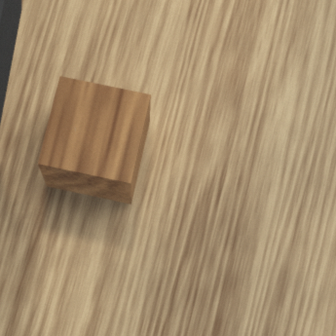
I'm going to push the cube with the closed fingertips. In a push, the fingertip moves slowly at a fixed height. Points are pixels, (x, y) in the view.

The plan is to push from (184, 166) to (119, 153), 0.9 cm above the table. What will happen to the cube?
It slides along with almost no turn.

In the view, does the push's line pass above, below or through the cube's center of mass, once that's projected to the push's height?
Through it

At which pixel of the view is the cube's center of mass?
(96, 142)
